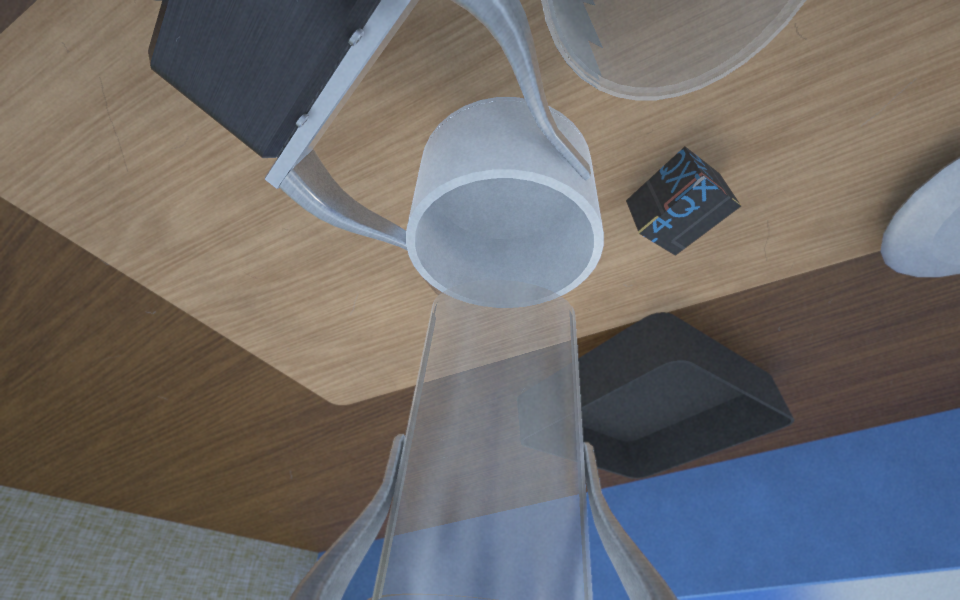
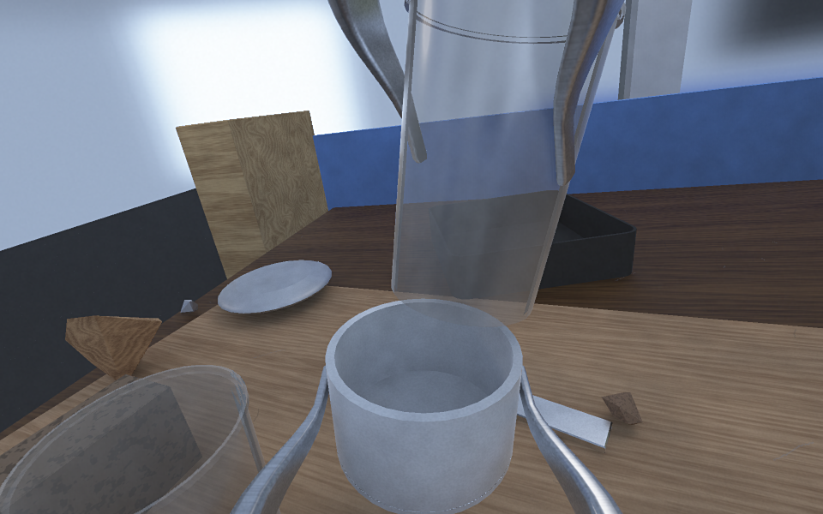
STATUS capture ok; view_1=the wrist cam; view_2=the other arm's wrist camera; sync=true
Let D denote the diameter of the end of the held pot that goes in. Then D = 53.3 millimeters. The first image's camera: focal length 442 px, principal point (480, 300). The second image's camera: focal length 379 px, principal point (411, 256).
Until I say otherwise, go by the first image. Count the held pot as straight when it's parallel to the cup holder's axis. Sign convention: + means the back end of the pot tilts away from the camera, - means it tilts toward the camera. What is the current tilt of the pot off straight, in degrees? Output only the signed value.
+8
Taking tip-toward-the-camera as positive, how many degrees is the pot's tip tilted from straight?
8 degrees
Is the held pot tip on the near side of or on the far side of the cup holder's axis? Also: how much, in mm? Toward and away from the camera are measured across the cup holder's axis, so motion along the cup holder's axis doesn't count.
21 mm to the far side
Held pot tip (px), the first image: (502, 316)
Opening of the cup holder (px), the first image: (503, 250)
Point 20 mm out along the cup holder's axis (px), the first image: (502, 295)
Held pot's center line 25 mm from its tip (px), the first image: (498, 381)
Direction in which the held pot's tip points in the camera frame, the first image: [0.09, -0.87, 0.48]
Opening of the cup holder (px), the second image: (423, 345)
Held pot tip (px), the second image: (460, 291)
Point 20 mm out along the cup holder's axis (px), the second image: (422, 297)
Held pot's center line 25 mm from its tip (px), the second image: (471, 228)
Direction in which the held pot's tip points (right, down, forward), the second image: [-0.12, 0.94, 0.33]
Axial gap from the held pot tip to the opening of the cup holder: 14 mm
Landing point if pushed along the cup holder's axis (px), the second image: (459, 323)
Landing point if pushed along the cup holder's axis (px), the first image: (503, 287)
